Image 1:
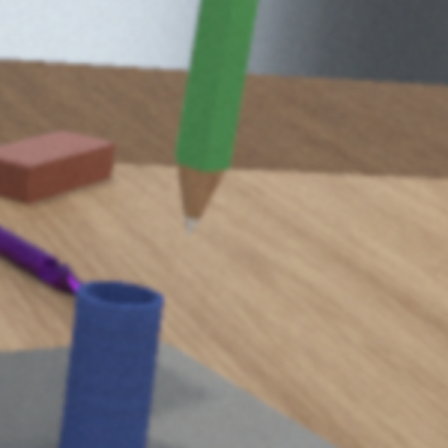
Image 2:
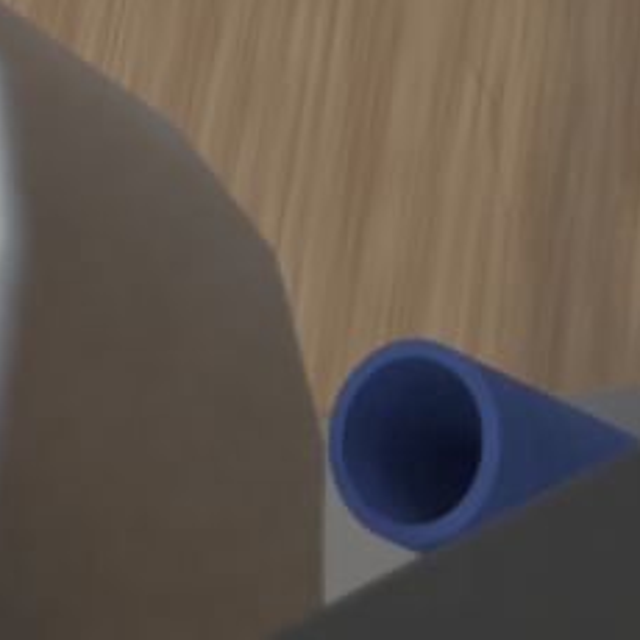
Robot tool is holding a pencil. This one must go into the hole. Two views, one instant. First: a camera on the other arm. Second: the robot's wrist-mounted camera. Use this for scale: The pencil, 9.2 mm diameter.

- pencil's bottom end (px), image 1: [189, 233]
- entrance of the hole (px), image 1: [120, 293]
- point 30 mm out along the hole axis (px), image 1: [143, 103]
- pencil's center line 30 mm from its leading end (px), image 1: [221, 43]
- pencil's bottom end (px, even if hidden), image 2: [221, 262]
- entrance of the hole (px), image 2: [410, 439]
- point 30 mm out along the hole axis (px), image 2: [81, 289]
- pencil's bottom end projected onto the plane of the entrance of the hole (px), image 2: [341, 319]
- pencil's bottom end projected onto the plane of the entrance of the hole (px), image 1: [180, 310]

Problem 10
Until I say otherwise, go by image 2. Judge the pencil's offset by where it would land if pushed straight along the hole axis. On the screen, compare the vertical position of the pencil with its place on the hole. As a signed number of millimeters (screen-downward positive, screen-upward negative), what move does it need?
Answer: +5.5 mm

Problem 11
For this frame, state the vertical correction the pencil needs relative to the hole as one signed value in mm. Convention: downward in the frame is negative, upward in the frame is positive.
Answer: -5.5 mm

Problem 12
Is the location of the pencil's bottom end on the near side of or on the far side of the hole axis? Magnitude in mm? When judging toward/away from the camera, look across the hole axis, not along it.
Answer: far side, 8.7 mm

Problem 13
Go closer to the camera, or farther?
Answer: Closer.

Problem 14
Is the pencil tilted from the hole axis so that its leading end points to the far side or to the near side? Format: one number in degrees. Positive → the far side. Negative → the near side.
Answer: -1

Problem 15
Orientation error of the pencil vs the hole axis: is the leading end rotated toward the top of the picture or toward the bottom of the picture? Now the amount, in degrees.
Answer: down, 8 degrees

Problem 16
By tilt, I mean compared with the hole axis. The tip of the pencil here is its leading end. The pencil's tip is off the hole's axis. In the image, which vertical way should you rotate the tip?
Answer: Up

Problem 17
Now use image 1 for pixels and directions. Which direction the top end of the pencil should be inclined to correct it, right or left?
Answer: It should be inclined to the left.
